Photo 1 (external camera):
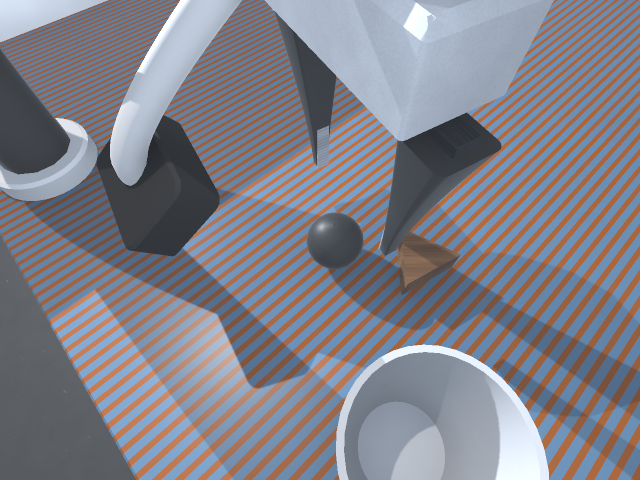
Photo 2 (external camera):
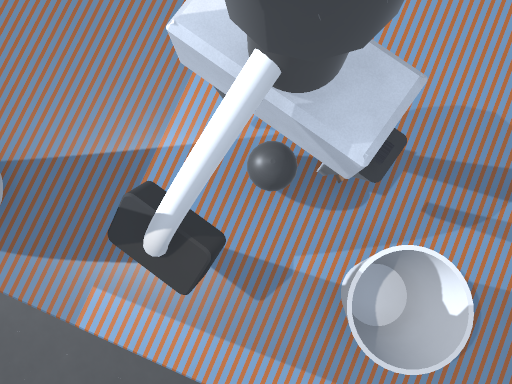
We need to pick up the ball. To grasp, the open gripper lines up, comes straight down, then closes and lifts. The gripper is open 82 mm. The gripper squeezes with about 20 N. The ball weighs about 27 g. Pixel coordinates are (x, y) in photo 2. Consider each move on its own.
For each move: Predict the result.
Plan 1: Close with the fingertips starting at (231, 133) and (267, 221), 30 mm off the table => It slips out as the fingers close.
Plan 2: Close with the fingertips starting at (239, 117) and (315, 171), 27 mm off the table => It slips out as the fingers close.
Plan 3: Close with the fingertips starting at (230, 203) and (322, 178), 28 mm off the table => It slips out as the fingers close.
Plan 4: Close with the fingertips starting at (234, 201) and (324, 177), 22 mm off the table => A finger catches its edge, and pushes it aside.
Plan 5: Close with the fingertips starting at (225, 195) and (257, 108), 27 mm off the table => The fingers miss it, and close on air.
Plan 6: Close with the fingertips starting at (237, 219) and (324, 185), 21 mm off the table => The fingers miss it, and close on air.
